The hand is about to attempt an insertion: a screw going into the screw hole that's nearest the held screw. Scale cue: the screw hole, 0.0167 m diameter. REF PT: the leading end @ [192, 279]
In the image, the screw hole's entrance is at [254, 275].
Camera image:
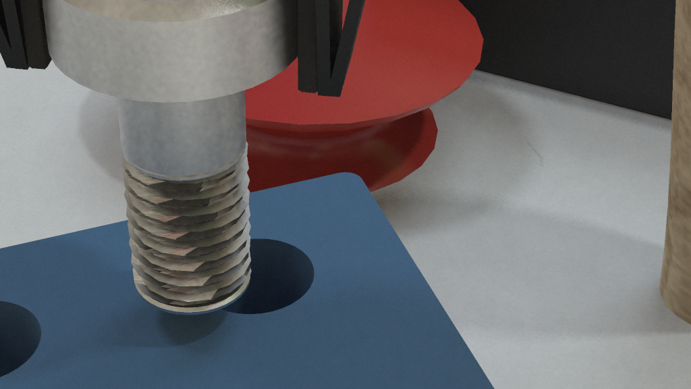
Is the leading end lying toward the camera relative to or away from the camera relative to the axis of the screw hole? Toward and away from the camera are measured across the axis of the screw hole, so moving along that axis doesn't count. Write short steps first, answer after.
Leading end at [192, 279], screw hole at [254, 275]
Gap along the axis ≈ 5.1 mm
Pushed straight in, it lands at [196, 309]
Its miss has a component of 28.3 px toward the camera
Scale that way ≈ 4.63 px/mm
Offset = 28.3 / 4.63 = 6.1 mm
So: toward

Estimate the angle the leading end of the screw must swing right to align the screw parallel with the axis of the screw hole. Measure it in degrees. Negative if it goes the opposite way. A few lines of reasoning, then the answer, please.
Leading end at [192, 279]
30 mm back along its center line: [180, 87]
If it were straight, that would be at [171, 87]
The difference has a component of 9.3 px right
At about 8.29 px/mm, that's 9.3 / 8.29 = 1.1 mm
Its tail end leans asin(1.1 / 30) = 2° that way, so its leading end points left
So: 2

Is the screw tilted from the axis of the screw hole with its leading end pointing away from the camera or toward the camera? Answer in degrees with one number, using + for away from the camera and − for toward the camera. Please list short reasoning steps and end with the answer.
Leading end at [192, 279]
30 mm back along its center line: [180, 87]
If it were straight, that would be at [171, 87]
The difference has a component of 0.1 px toward the camera
At about 4.3 px/mm, that's 0.1 / 4.3 = 0.0 mm
Its tail end leans asin(0.0 / 30) = 0° that way
So: 0

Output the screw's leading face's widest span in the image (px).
109

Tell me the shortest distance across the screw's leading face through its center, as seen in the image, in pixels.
68

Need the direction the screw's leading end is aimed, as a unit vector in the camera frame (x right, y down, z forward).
[-0.01, 0.81, 0.58]
